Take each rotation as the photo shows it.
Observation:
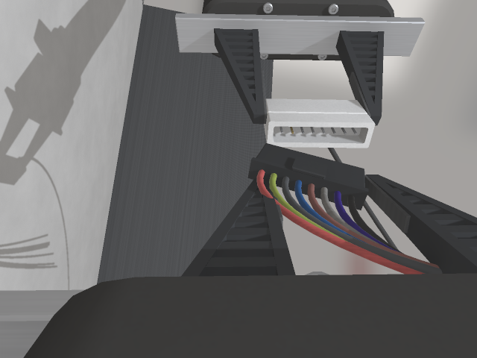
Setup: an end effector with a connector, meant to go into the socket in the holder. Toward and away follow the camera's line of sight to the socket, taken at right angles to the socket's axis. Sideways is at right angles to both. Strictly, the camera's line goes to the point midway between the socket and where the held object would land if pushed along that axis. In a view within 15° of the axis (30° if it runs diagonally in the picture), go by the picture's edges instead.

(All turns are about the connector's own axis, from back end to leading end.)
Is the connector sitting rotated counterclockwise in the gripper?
No
